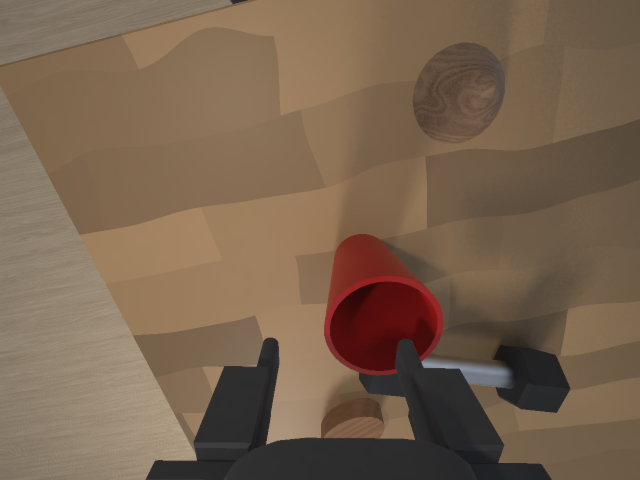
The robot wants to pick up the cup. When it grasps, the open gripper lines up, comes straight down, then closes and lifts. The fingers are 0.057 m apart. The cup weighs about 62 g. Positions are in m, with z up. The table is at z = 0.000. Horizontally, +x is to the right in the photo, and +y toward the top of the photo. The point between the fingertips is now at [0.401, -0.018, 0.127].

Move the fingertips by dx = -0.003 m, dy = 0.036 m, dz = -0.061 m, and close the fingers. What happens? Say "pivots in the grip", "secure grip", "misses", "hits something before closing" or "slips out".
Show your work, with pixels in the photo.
Open fingertips: [284, 239] and [372, 240]
Their height above the table: 0.066 m
Way in: a finger hits the cup at [388, 276].
Answer: hits something before closing

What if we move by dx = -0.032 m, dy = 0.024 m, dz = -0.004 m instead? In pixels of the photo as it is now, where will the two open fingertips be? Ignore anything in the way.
[209, 303] and [329, 304]

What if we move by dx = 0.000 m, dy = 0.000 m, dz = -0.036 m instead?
[287, 309] and [381, 310]

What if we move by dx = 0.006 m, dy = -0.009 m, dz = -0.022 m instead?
[295, 336] and [394, 337]

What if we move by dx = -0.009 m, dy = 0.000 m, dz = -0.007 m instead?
[264, 341] and [375, 342]
